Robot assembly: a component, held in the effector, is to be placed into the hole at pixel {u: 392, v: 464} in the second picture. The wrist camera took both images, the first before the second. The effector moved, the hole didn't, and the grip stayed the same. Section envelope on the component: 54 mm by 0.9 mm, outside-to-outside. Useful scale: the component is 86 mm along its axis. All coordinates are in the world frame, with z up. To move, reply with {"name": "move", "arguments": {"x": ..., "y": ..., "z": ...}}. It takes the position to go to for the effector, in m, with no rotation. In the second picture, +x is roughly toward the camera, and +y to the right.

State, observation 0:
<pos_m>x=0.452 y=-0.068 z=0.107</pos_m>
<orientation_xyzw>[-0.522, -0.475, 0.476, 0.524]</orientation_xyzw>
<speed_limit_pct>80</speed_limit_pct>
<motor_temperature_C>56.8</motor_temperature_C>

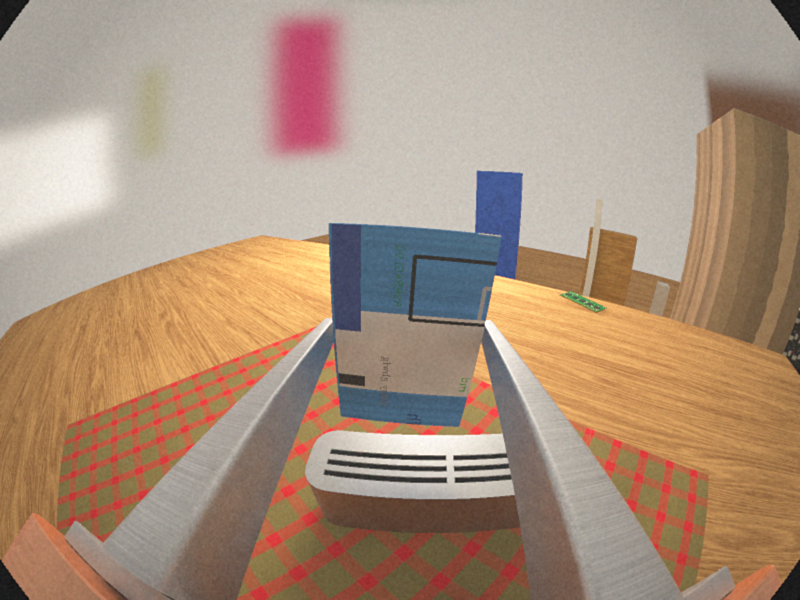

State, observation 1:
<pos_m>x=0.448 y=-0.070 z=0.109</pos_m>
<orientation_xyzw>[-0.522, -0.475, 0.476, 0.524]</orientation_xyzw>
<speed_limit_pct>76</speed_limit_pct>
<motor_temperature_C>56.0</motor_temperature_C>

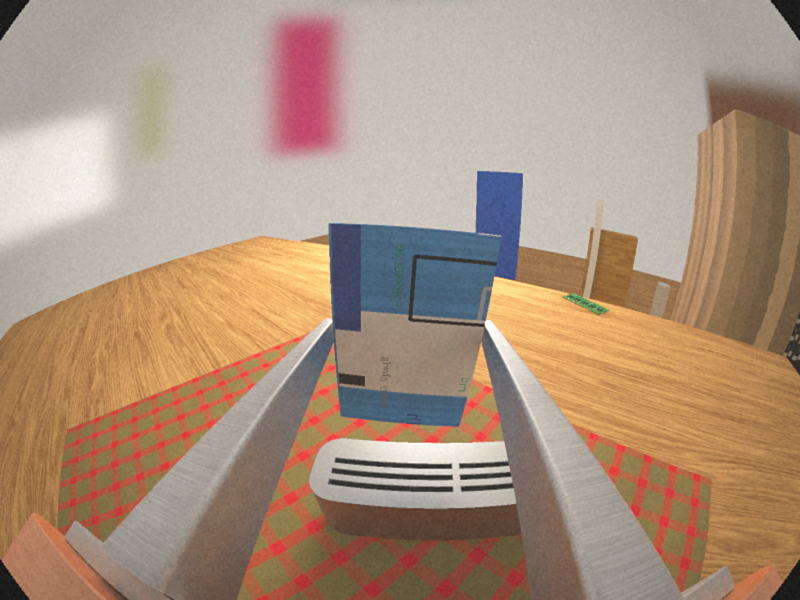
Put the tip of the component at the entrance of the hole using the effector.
{"name": "move", "arguments": {"x": 0.457, "y": -0.074, "z": 0.089}}
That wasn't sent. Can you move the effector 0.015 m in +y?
{"name": "move", "arguments": {"x": 0.448, "y": -0.055, "z": 0.109}}
